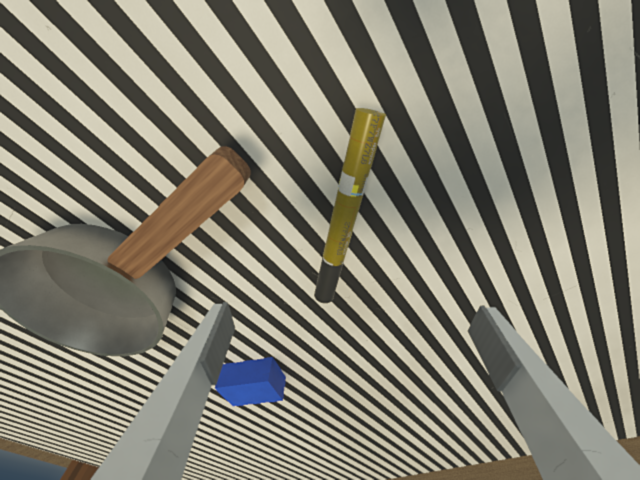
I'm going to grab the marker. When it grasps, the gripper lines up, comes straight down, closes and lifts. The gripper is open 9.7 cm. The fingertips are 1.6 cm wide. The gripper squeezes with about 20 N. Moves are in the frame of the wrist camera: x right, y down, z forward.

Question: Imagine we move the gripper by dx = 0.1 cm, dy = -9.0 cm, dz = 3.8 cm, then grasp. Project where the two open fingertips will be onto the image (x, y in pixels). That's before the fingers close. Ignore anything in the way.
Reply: (257, 132) and (434, 131)

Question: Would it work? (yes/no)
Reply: yes
